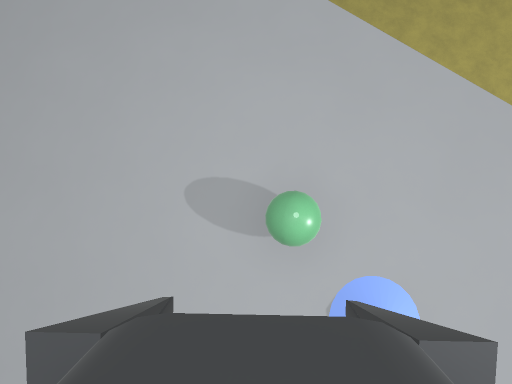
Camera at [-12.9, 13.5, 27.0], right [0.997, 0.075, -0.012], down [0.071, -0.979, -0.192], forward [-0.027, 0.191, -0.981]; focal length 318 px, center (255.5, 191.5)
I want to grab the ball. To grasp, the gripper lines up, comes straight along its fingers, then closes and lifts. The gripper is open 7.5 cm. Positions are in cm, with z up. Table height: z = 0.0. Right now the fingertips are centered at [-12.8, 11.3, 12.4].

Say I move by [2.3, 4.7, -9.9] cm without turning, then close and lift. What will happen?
It's held firmly, and lifts cleanly.

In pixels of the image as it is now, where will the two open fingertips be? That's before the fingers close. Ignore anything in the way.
[245, 223] and [343, 224]

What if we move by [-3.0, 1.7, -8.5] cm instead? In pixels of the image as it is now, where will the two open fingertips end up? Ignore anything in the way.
[166, 257] and [271, 259]

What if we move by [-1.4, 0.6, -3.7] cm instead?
[167, 279] and [302, 282]

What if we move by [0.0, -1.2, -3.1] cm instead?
[186, 318] and [329, 321]

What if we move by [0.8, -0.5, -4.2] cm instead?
[207, 301] and [340, 304]

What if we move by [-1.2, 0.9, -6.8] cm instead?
[185, 271] and [300, 273]

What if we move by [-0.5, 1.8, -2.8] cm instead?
[182, 259] and [323, 262]

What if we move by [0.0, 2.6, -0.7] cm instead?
[184, 243] and [342, 246]

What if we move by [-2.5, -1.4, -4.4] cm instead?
[148, 314] and [280, 317]
